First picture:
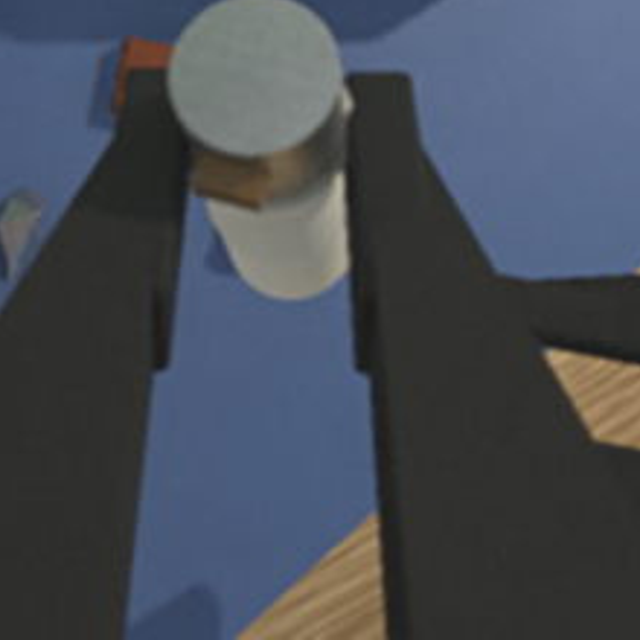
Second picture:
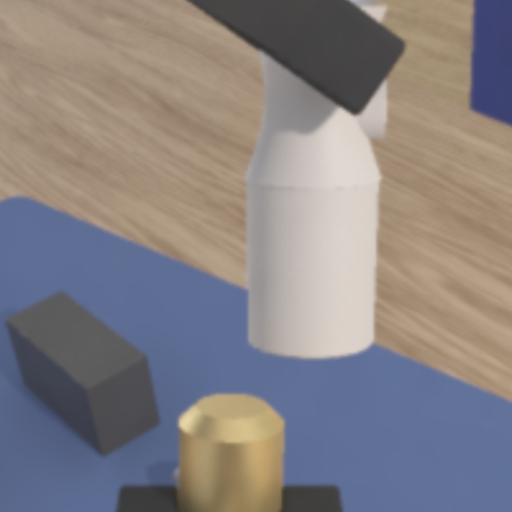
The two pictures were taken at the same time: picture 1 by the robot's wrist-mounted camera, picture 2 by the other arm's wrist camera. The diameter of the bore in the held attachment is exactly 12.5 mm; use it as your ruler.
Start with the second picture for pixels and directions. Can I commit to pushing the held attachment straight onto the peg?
No. Shift the held attachment 9.1 mm left and 24.0 mm closer to the camera. Then guide it straight on.
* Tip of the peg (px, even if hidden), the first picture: [468, 347]
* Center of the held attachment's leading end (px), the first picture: [292, 234]
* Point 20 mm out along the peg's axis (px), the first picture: [485, 310]
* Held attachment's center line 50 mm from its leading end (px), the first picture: [260, 94]
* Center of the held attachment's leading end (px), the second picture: [310, 340]
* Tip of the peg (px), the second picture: [232, 406]
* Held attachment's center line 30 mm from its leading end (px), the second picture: [313, 105]
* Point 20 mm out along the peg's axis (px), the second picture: [235, 227]
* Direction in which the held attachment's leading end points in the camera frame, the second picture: [0.01, 0.95, 0.31]
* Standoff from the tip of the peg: 0.4 mm
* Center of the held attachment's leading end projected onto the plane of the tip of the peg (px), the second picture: [309, 343]
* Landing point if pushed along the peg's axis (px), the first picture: [292, 235]
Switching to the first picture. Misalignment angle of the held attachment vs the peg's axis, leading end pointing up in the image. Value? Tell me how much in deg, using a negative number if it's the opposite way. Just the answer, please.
1.3
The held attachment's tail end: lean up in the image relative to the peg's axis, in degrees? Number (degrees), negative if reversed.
-1.3
